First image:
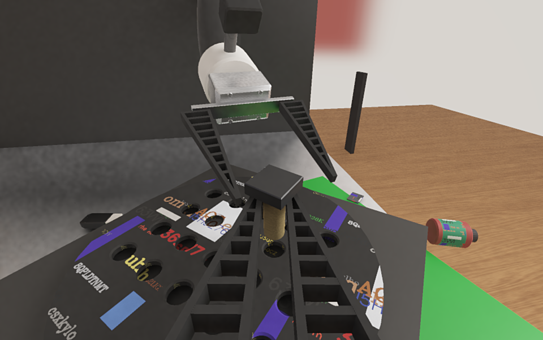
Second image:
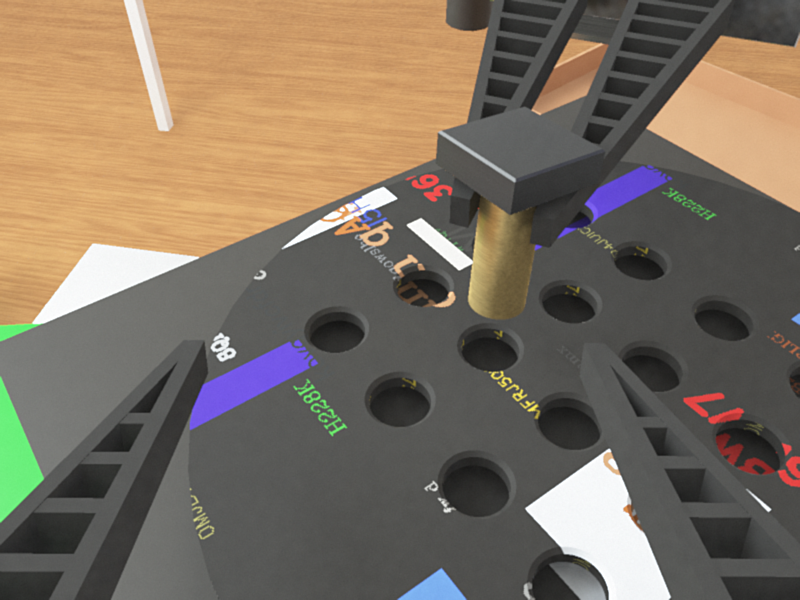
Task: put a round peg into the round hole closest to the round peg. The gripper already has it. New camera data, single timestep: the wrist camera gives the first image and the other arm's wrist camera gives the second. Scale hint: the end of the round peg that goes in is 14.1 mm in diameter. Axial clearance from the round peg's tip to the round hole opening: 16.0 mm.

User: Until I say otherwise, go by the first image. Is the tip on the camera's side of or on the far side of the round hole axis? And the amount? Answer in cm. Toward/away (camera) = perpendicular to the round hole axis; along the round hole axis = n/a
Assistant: Camera's side, 0.09 cm

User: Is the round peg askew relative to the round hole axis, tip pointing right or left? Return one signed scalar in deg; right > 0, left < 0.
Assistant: 0

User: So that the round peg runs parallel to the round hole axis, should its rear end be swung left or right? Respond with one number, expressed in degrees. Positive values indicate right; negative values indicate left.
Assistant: 0

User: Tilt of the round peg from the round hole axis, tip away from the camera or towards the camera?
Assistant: Away

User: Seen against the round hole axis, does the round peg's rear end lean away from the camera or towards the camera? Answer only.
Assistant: Towards
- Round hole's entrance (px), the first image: (273, 248)
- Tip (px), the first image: (274, 231)
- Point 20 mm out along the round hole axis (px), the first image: (274, 226)
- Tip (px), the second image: (496, 301)
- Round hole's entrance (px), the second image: (490, 346)
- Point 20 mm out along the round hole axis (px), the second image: (497, 291)
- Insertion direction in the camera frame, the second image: [0.01, 0.72, 0.70]
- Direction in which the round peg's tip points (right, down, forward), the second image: [-0.03, 0.78, 0.62]
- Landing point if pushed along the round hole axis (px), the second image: (491, 344)
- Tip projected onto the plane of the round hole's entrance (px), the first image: (273, 249)
